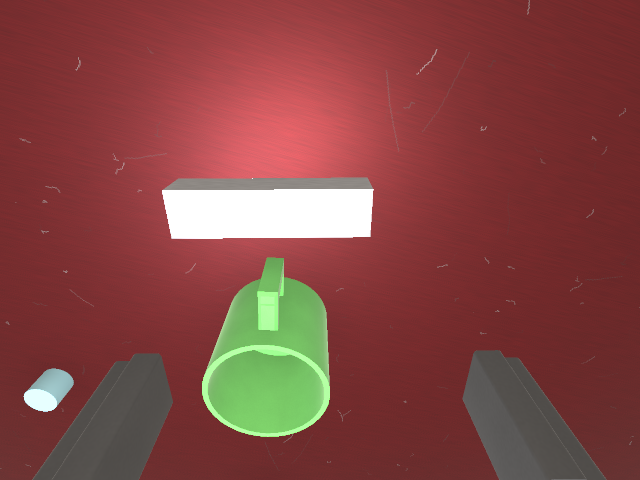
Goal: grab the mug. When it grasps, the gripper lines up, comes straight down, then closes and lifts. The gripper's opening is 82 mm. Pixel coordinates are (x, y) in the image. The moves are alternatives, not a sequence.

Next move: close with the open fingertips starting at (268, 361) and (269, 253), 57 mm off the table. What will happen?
It's held firmly, and lifts cleanly.

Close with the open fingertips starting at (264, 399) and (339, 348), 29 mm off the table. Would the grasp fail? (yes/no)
yes

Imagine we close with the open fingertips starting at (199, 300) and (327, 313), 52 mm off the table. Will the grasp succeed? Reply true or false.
true

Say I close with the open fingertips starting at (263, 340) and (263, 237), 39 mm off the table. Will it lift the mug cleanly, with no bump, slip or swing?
Yes

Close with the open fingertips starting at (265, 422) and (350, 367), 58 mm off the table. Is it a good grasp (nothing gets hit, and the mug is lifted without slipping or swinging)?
No

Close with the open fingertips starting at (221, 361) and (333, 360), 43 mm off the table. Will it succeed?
No.

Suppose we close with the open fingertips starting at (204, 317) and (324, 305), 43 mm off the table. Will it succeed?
Yes.

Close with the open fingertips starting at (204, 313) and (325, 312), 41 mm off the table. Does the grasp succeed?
Yes.

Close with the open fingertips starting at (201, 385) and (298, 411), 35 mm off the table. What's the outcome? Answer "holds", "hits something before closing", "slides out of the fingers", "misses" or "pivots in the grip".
misses

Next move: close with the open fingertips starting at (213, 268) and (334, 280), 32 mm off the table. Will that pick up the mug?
Yes
